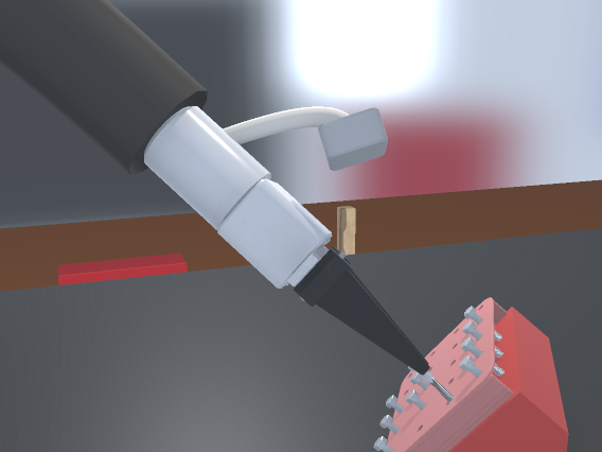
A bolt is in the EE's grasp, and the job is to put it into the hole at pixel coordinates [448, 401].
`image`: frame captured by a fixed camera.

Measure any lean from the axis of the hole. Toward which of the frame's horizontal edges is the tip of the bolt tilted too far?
Toward the bottom edge
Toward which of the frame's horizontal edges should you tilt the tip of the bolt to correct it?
Toward the top edge
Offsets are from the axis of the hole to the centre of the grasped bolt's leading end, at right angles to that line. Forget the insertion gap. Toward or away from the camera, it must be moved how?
Away from the camera
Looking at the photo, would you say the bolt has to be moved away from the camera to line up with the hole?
Yes
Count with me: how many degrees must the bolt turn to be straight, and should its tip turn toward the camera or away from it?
13 degrees, away from the camera.
